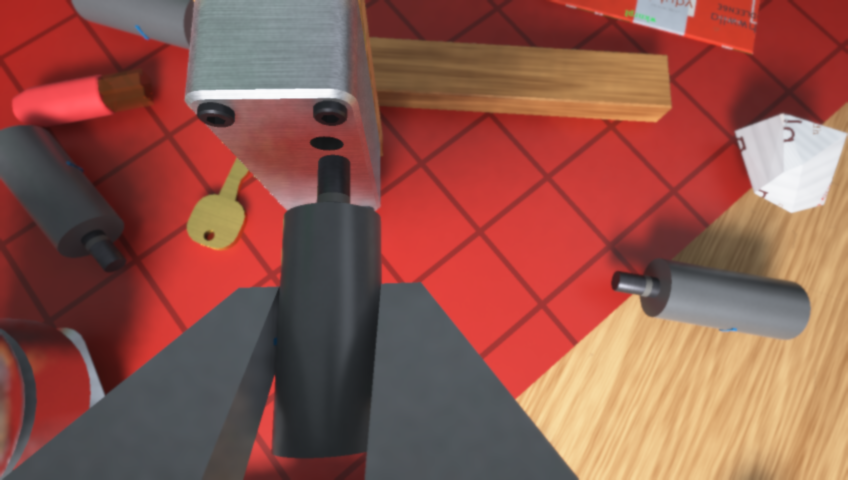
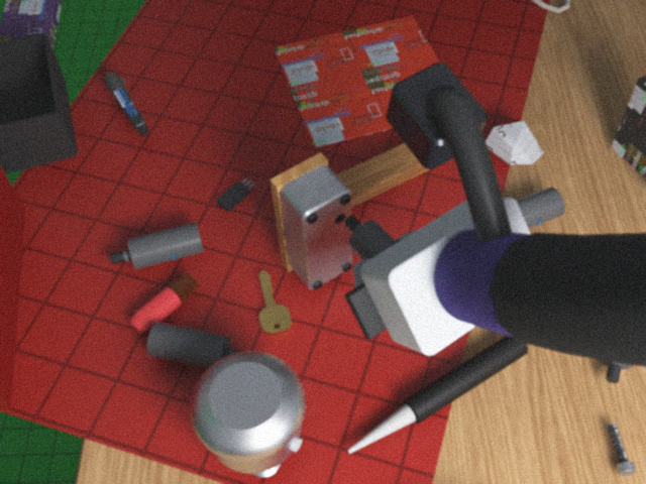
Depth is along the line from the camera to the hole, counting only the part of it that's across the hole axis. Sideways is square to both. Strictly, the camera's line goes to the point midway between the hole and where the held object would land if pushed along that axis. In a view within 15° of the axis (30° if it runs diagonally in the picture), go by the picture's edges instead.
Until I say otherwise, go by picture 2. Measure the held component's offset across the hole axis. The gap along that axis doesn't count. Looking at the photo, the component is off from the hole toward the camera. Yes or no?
Yes
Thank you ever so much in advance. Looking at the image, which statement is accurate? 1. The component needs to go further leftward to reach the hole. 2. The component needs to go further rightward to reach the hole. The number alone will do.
1
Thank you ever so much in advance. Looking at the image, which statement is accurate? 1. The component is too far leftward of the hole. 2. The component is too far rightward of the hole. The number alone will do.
2
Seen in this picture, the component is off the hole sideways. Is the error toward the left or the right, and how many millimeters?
Toward the right, 3.4 mm
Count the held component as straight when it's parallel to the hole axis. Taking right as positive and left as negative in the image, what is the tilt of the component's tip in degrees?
-2°
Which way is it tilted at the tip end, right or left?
left
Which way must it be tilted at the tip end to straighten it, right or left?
right
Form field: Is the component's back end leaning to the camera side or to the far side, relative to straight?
The back end leans 3° to the camera side.
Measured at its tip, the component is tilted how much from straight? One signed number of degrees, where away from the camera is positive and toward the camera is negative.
+3°
